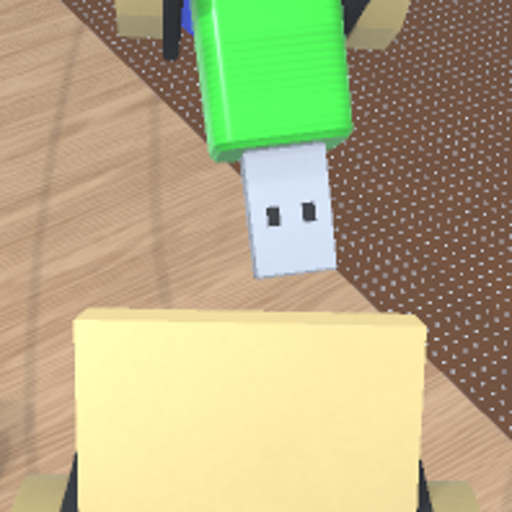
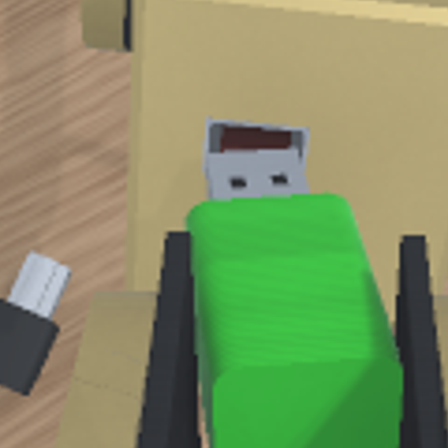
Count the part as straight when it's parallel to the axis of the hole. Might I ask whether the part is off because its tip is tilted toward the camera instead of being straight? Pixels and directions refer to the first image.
No
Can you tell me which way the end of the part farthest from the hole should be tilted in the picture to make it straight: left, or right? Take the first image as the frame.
Right
